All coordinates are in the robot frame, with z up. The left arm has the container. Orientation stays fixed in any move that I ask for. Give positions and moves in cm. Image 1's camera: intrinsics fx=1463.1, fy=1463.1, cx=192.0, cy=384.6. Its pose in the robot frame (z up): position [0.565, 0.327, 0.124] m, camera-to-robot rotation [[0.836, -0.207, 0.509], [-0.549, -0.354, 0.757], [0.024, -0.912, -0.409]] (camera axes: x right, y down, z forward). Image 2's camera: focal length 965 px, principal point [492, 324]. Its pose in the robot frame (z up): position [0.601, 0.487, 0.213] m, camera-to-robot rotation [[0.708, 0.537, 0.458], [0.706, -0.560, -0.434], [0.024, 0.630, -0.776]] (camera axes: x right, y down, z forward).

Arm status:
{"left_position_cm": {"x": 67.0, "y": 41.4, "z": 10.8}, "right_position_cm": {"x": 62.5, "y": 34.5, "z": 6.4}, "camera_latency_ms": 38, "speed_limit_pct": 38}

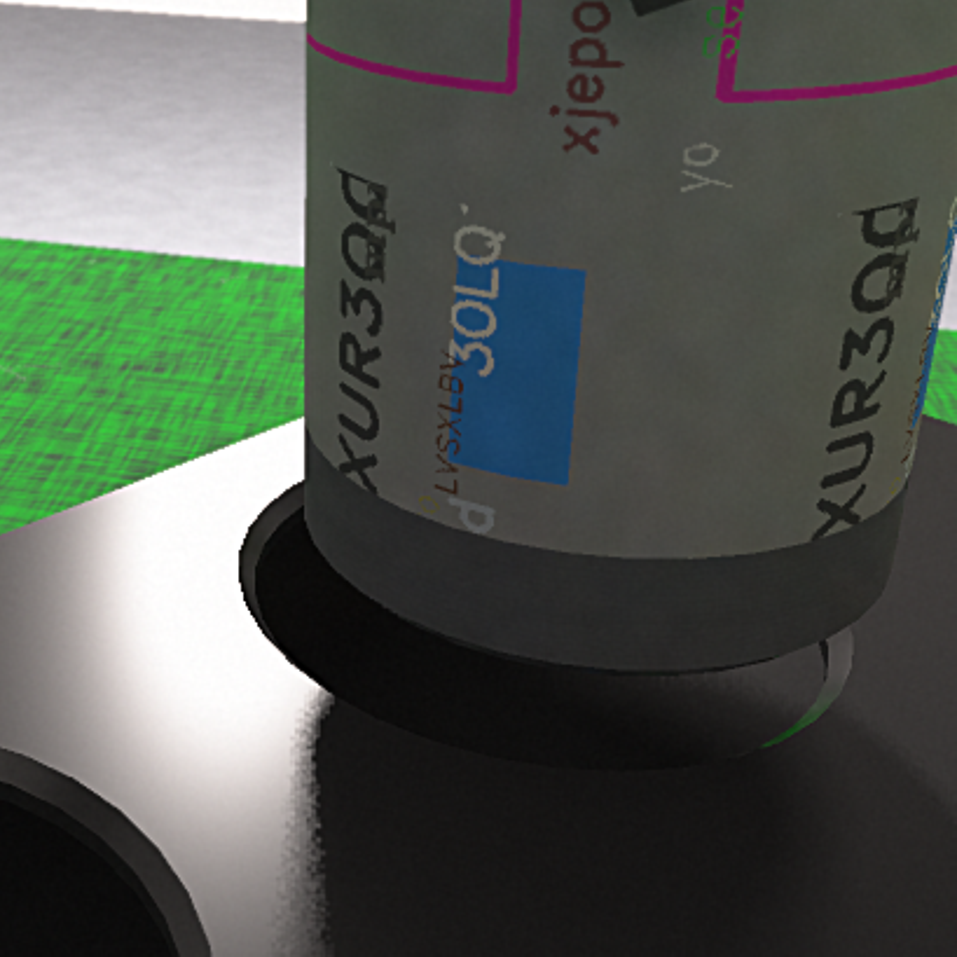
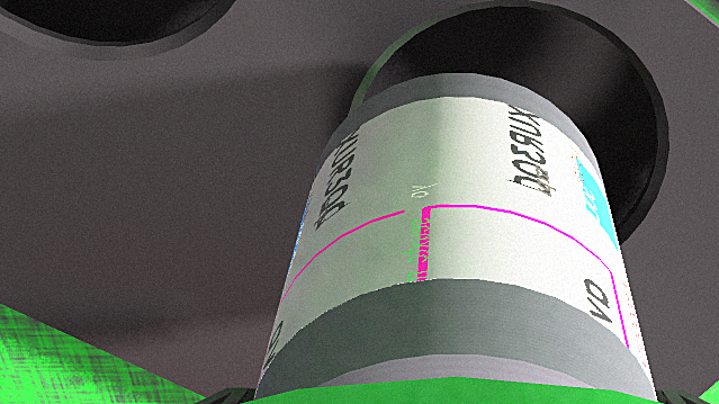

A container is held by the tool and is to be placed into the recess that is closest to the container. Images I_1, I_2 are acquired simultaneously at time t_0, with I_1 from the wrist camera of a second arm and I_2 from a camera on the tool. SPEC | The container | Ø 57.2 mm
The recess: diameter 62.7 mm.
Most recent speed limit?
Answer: 38%
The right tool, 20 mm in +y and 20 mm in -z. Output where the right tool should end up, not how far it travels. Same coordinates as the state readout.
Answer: {"x": 62.5, "y": 36.5, "z": 4.4}
